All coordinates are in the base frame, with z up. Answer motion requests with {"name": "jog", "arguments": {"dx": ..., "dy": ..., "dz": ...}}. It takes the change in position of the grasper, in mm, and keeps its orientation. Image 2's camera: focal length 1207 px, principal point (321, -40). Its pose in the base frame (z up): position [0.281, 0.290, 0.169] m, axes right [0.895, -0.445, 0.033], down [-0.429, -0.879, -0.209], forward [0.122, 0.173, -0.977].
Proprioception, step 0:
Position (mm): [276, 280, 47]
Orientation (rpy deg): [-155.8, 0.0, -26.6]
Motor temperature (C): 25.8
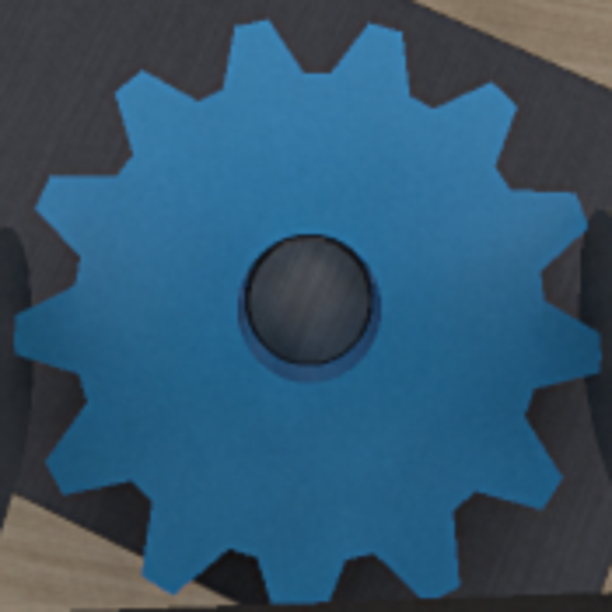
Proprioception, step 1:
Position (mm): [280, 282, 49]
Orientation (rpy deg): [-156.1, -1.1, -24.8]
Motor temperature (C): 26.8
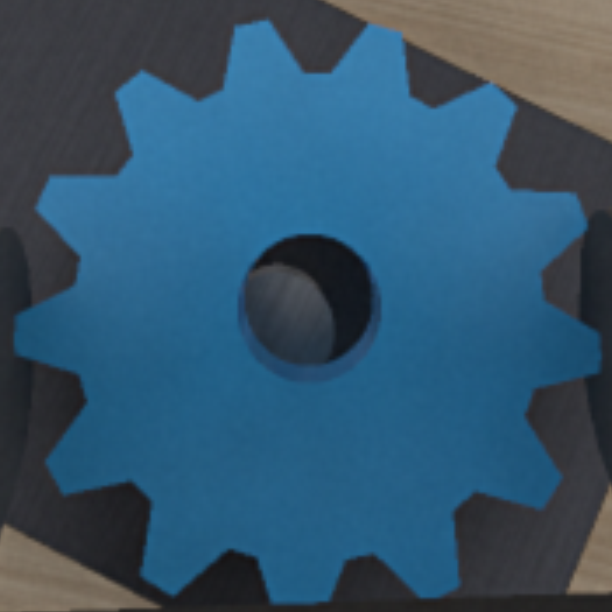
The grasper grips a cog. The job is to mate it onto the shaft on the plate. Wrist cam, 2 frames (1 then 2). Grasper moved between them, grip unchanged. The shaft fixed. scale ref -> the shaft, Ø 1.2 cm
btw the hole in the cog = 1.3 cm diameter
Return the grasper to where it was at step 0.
{"name": "jog", "arguments": {"dx": -4, "dy": -2, "dz": -2}}

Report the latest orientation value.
[-156.1, -1.1, -24.8]
